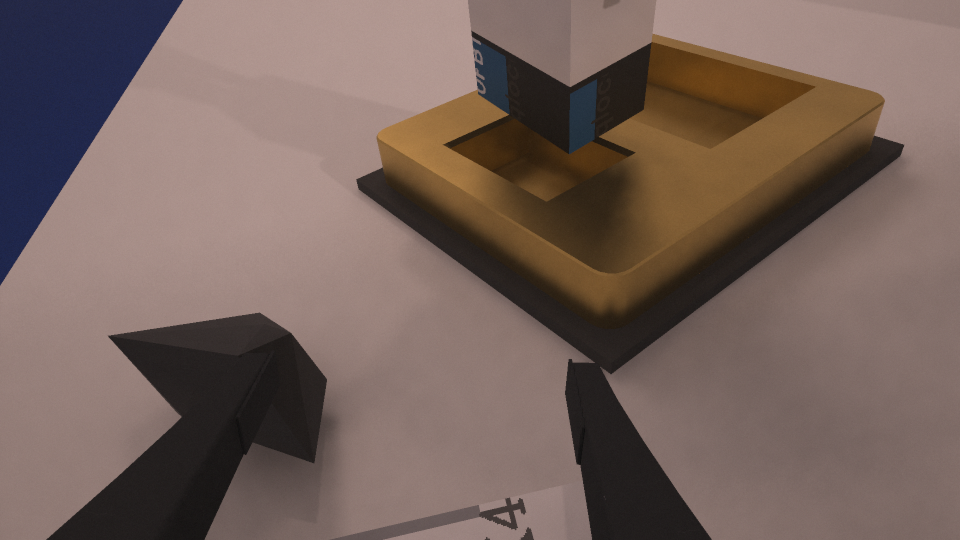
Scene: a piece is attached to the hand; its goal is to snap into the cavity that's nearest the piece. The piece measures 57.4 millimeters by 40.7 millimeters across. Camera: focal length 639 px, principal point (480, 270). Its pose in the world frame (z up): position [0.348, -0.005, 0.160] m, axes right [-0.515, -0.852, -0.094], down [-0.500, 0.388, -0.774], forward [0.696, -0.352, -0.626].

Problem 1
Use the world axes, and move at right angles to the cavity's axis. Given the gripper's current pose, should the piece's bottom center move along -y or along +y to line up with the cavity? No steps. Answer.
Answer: +y
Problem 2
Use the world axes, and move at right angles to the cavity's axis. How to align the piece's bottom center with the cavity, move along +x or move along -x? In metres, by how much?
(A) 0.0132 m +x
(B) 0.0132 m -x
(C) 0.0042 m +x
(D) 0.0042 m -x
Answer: D
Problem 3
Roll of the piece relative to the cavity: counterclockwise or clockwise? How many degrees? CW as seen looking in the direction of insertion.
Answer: 2° clockwise
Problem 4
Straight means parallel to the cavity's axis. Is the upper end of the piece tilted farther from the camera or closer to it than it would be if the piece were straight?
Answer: closer
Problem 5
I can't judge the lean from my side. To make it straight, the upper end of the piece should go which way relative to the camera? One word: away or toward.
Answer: away
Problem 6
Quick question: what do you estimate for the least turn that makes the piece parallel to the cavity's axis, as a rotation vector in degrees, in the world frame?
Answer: [5, 8, 0]
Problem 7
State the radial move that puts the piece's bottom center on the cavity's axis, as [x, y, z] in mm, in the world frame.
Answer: [-4.2, 15.1, 0.0]
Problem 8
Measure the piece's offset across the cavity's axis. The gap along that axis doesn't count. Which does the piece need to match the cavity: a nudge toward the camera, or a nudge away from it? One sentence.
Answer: It needs a nudge toward the camera.
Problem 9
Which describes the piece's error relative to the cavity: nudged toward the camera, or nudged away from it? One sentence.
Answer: It's nudged away from the camera.
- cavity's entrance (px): (535, 148)
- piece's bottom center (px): (558, 101)
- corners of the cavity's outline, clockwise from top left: (449, 144), (526, 109), (628, 152), (546, 197)
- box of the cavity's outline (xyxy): [449, 109, 628, 197]
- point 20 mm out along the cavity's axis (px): (533, 103)
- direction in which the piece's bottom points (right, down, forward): [0.09, 0.66, 0.75]
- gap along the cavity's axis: 0.0147 m
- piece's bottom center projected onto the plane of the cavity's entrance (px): (558, 133)
